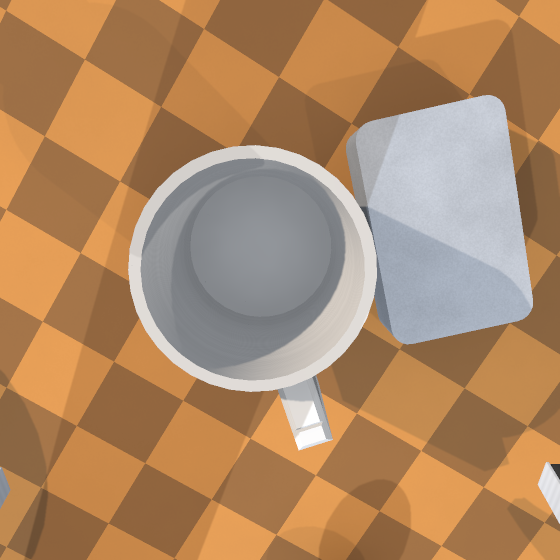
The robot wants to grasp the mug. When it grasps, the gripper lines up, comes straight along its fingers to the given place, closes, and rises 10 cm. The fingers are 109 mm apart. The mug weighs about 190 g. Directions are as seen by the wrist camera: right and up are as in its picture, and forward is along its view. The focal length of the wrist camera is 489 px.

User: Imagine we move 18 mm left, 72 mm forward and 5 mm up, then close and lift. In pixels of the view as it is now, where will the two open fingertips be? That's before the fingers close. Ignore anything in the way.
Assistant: [70, 379] and [380, 377]

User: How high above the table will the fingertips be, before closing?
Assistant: 62 mm

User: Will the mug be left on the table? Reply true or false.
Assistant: false

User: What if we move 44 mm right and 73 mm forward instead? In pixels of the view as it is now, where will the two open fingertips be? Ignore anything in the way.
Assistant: [248, 394] and [556, 391]

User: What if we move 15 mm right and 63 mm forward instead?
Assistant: [158, 401] and [486, 398]

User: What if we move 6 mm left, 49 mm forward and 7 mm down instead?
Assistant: [76, 435] and [435, 432]
